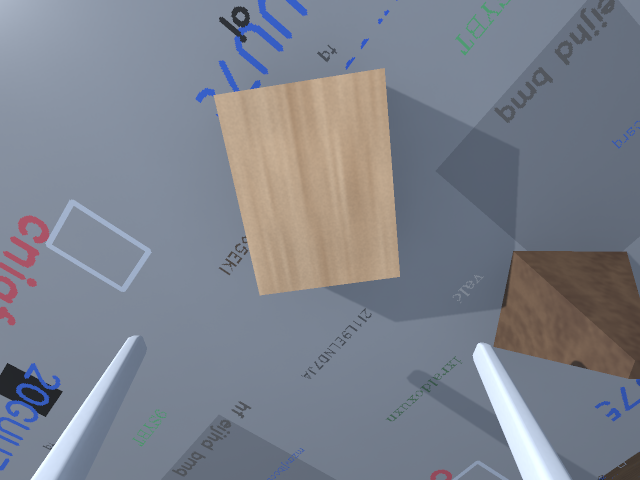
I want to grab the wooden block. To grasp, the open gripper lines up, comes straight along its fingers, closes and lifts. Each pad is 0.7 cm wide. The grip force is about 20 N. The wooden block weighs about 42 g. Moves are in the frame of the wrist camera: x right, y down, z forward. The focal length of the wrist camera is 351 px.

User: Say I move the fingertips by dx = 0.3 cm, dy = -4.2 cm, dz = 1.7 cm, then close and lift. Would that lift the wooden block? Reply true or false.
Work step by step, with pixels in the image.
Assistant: Open fingertips: (183, 192) and (461, 200)
Their height above the table: 1.6 cm
Way in: clear.
The fingers overlap it by 1.2 cm from their tips.
Width at the pads: 4.6 cm
Once gripped, the pads press on it about 10° from head-on.
Weight: about 42 g
Center of mass: (315, 185)
The pads can hold that.
Answer: true
